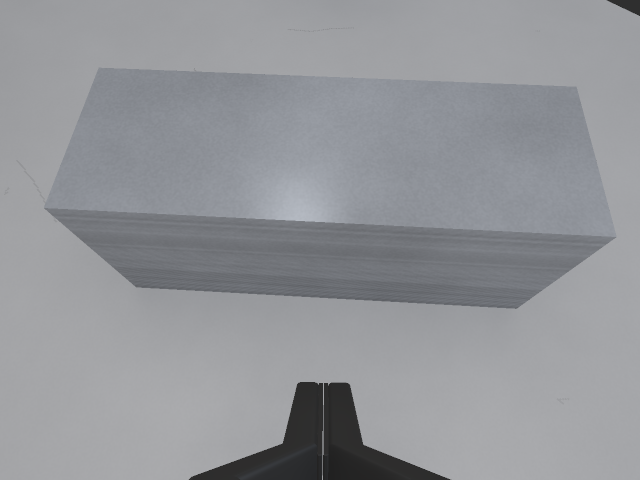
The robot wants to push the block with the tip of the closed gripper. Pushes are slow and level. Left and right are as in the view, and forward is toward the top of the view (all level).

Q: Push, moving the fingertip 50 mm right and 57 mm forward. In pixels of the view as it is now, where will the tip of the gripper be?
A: (475, 221)

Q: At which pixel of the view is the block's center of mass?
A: (328, 200)

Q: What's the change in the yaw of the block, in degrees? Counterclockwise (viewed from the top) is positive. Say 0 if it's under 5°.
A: 22
